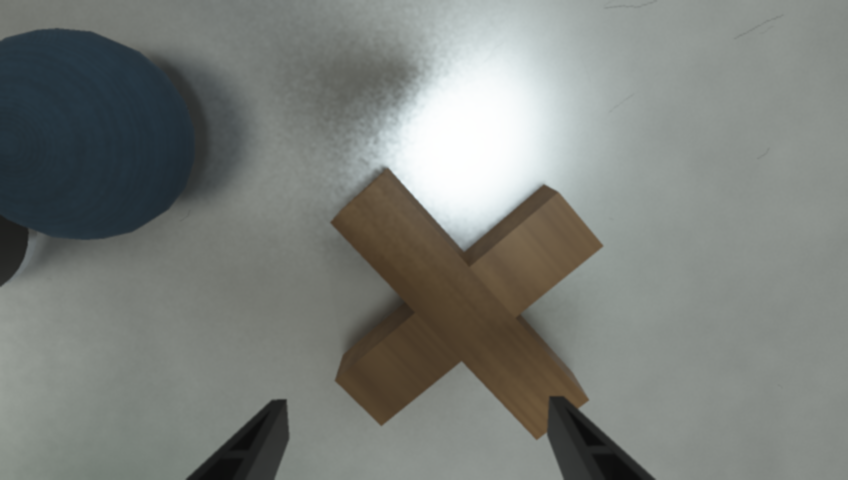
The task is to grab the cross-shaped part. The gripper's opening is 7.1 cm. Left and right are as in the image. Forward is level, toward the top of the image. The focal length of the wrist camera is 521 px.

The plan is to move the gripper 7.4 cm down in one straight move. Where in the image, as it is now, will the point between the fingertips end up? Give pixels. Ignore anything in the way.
(418, 316)

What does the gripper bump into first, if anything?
The cross-shaped part
